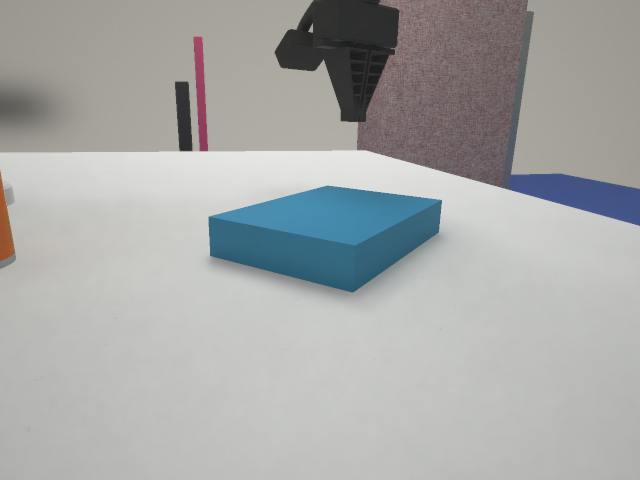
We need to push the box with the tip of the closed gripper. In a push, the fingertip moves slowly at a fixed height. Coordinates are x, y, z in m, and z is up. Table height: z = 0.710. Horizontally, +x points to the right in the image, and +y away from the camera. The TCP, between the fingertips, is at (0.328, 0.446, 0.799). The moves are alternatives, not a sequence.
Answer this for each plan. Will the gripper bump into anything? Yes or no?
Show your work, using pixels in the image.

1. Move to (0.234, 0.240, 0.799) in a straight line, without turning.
Path of the gripper's tip: (353, 121) to (235, 129)
Height above the table: 0.089 m to 0.089 m
Nothing is in the way.
Answer: No

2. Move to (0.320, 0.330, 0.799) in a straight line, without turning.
Path of the gripper's tip: (353, 121) to (354, 126)
Height above the table: 0.089 m to 0.089 m
Nothing is in the way.
Answer: No
